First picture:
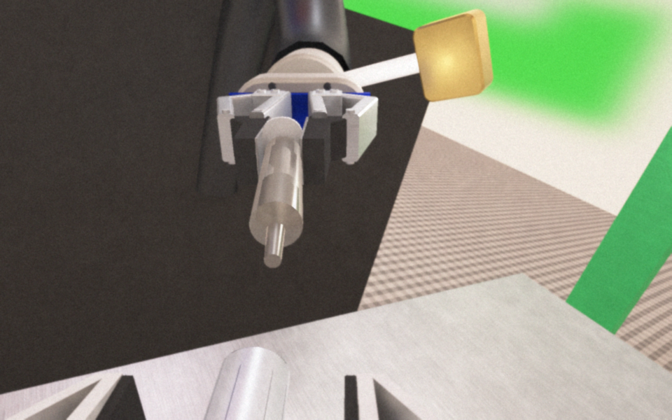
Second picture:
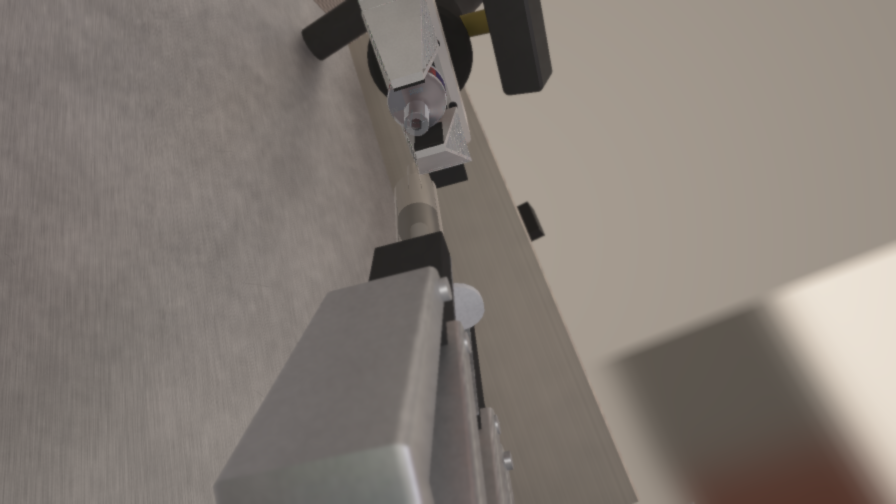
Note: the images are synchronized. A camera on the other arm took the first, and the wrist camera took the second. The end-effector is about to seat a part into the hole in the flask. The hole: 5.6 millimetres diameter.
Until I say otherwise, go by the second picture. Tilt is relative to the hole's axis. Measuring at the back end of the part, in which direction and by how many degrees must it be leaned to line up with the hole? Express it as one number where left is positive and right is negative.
+3.9°

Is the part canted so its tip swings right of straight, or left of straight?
Left

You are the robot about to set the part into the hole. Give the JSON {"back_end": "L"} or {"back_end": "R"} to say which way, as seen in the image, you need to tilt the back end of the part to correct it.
{"back_end": "L"}

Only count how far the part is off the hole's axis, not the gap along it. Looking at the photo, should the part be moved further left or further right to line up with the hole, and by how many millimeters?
Further right, 0.9 mm

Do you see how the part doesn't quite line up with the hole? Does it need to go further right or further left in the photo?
It needs to go further right.

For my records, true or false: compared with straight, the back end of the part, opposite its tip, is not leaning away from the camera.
False

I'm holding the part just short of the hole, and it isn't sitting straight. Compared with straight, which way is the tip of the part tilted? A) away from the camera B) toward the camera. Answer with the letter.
B

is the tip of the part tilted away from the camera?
no

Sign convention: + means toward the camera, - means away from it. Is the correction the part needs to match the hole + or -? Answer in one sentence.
The correction is +.

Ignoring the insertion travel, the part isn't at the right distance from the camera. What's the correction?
Bring it closer to the camera.

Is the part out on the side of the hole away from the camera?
Yes
